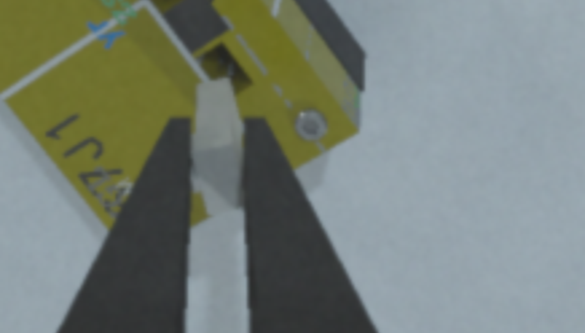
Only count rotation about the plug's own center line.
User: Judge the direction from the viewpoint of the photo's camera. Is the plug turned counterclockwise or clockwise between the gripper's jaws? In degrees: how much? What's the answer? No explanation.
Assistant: counterclockwise, 14°
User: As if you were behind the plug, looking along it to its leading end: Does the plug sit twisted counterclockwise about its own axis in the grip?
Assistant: yes
